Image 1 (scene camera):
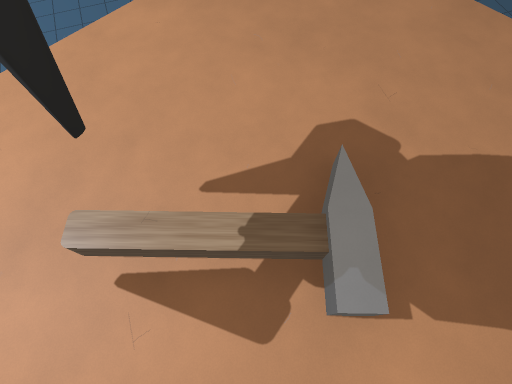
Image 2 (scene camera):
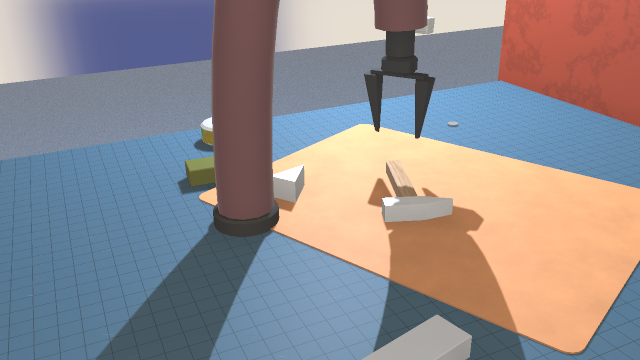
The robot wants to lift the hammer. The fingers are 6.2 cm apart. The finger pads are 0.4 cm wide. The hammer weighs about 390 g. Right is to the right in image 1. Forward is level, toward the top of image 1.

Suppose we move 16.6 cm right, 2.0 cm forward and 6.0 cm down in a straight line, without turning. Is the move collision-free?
No
